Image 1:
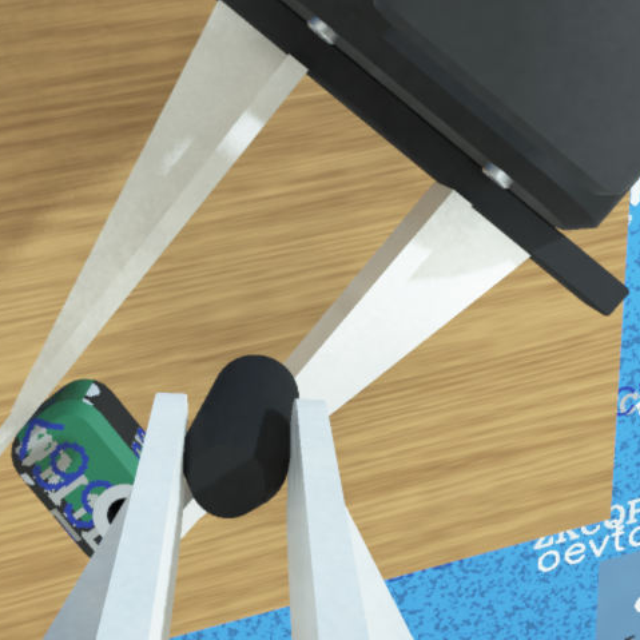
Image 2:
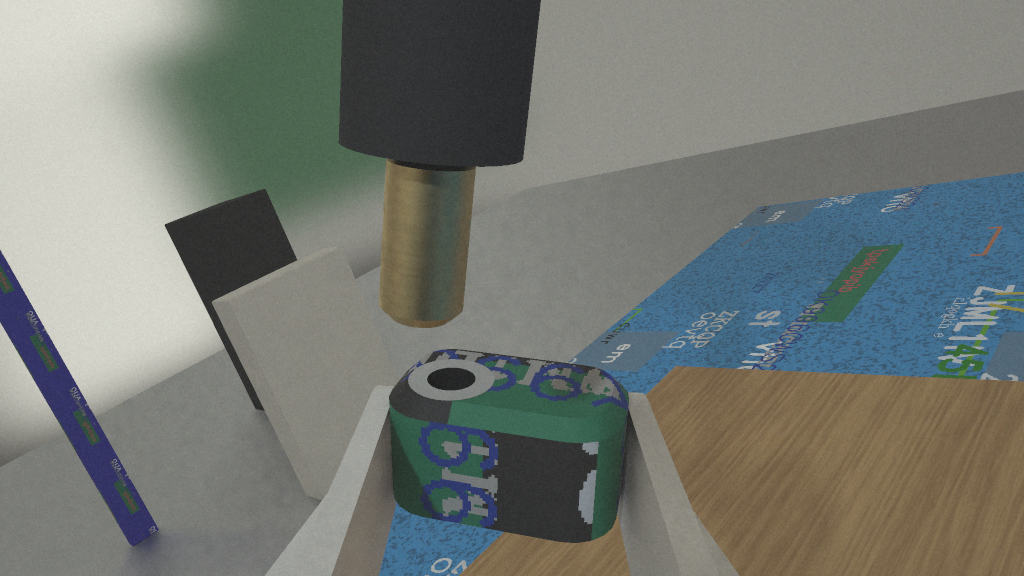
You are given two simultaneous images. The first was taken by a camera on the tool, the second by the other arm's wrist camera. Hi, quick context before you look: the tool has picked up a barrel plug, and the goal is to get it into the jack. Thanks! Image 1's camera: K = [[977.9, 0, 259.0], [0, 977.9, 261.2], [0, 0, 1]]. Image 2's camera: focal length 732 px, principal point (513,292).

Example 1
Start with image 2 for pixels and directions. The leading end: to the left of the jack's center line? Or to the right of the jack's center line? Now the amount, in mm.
2.6 mm left

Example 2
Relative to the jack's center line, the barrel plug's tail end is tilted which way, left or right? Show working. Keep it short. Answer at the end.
Leading end at (420,316)
10 mm back along its center line: (431,165)
If it were straight, that would be at (416,165)
The difference has a component of 14.9 px right
At about 16.51 px/mm, that's 14.9 / 16.51 = 0.9 mm
Its tail end leans asin(0.9 / 10) = 5° that way, so its leading end points left
Final answer: right

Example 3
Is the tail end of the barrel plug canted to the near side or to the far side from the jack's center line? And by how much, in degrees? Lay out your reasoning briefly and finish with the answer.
If it were straight, the barrel plug would be seen about 67° from end-on
It's seen about 69° from end-on
Its tail end leans 69 - 67 = 2° to the far side, so its leading end points to the near side
Final answer: 2 deg to the far side

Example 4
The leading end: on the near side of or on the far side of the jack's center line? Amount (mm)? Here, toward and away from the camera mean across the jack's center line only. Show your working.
Image 2: leading end at (420,316), jack at (451,378)
Image 1: leading end at (262,377), jack at (125,515)
Let g be the gap along the axis, d the offset away from image 2's camera, and s the offset to the right in image 2
s ≈ -2.6 mm
In image 2 it looks 4.1 mm out along the axis: 0.88 g + 0.47 d + 0.01 s = 4.1
In image 1 it looks -22.6 mm out along the axis: 0.39 g + 0.89 d - 0.25 s = -22.6
Solving: g = 24.3 mm, d = -36.8 mm
Final answer: 36.8 mm to the near side

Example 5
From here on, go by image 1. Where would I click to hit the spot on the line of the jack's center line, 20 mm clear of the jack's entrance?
(108,568)

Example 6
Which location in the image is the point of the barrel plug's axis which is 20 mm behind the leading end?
(249,416)

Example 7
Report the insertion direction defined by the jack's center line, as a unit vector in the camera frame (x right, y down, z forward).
[-0.02, -0.13, 0.99]

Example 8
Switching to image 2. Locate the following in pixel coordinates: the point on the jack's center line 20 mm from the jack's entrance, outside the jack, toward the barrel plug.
(449,225)

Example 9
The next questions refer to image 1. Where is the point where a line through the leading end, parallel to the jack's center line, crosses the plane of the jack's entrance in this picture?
(259,340)
